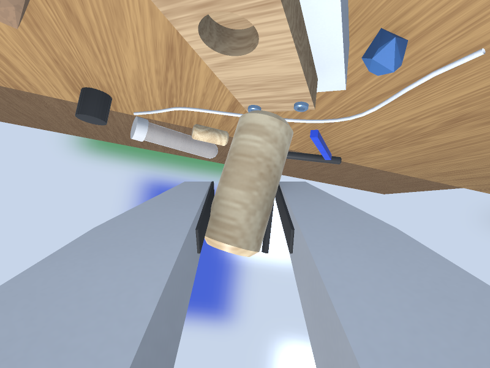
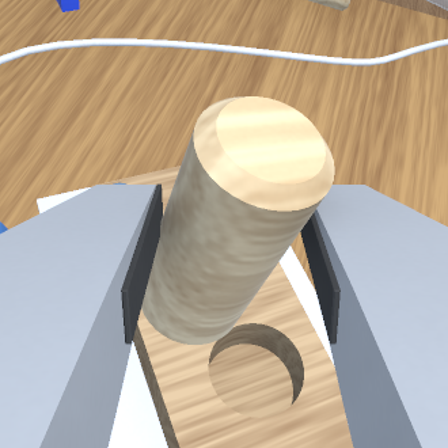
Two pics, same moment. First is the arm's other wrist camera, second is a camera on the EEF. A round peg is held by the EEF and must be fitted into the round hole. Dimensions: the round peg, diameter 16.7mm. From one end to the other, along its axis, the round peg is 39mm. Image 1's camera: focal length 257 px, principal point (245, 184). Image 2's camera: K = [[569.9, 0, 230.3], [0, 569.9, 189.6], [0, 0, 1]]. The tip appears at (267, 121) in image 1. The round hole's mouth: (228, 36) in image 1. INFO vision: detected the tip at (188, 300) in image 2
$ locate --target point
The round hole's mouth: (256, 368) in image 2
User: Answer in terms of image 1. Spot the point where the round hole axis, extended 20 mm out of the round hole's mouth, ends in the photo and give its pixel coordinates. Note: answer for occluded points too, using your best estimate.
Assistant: (219, 95)
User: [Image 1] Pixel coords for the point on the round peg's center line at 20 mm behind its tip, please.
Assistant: (248, 184)
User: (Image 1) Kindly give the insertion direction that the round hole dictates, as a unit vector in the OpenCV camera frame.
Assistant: [0.13, -0.98, 0.14]
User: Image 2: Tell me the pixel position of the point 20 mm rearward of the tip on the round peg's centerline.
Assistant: (222, 232)
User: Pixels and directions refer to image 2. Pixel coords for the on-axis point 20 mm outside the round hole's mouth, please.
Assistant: (275, 323)
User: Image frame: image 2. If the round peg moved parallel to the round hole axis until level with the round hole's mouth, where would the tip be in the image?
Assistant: (178, 363)
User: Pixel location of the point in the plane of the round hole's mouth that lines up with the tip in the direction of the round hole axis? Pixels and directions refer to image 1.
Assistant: (277, 42)
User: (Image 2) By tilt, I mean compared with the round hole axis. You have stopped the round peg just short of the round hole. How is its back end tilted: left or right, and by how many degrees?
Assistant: Right, 9°
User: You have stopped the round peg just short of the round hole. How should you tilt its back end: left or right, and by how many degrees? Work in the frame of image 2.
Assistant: Left, 9°
